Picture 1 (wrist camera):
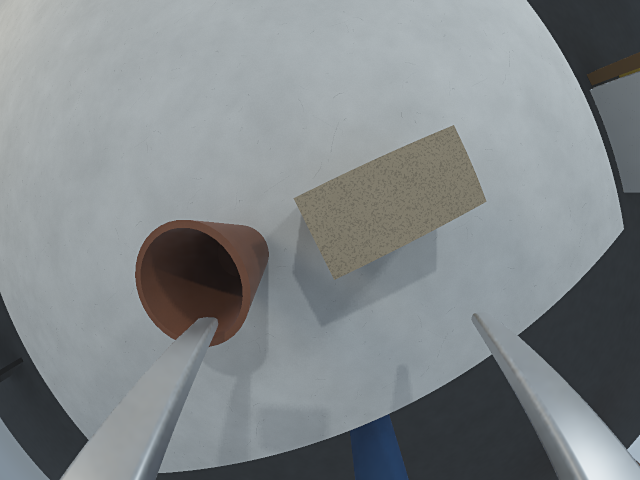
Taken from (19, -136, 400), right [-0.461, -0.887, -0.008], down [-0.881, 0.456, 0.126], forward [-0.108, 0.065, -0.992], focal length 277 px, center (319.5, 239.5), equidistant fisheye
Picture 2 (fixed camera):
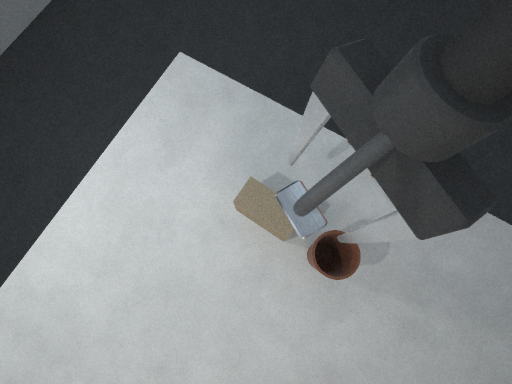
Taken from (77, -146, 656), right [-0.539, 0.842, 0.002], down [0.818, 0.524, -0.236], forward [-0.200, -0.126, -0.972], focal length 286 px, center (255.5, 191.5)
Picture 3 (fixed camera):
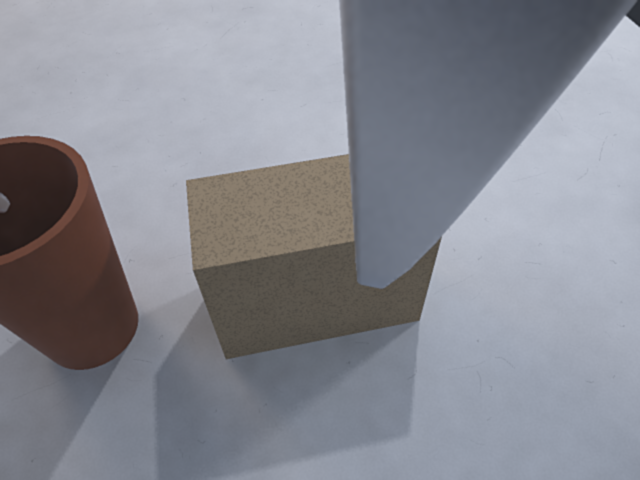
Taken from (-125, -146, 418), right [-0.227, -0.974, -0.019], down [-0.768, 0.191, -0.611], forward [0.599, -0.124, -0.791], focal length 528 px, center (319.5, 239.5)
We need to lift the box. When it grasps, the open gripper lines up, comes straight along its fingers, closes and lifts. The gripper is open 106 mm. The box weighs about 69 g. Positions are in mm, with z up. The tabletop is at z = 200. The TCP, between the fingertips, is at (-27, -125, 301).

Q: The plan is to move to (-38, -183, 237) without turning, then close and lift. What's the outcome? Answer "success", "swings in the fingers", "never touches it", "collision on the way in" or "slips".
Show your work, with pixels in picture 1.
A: Open fingertips: (346, 253) and (497, 251)
Their height above the table: 37 mm
Way in: a finger hits the box at (338, 276).
Answer: collision on the way in

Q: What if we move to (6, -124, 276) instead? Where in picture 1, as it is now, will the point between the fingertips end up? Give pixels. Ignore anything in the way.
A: (311, 242)

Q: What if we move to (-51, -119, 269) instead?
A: (355, 341)

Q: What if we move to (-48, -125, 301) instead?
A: (371, 364)

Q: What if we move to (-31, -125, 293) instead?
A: (353, 326)
